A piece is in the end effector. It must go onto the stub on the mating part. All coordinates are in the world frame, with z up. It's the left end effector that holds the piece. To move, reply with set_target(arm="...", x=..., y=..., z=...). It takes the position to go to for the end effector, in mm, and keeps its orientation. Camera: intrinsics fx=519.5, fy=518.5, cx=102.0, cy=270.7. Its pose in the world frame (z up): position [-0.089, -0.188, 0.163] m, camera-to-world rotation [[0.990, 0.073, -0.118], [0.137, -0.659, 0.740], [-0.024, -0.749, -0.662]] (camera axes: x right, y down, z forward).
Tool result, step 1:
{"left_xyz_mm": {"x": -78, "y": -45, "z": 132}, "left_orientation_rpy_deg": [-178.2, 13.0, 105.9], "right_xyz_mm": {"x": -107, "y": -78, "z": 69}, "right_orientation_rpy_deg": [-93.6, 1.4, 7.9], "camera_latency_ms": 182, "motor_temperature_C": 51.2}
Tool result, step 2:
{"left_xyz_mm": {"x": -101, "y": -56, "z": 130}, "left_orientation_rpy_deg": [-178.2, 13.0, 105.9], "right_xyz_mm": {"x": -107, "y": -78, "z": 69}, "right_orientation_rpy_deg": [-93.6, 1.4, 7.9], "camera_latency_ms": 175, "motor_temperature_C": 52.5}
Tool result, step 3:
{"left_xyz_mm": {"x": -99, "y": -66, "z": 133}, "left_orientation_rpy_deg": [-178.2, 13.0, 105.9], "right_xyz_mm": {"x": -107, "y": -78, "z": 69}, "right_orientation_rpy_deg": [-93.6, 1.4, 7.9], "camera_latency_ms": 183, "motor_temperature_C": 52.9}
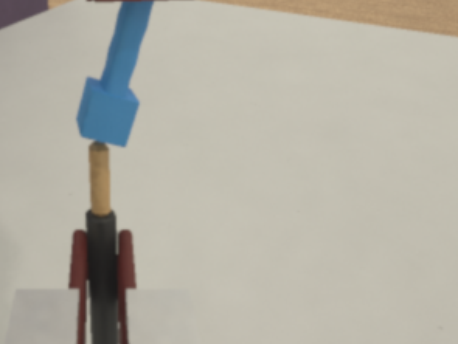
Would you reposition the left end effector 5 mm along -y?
set_target(arm="left", x=-99, y=-71, z=133)
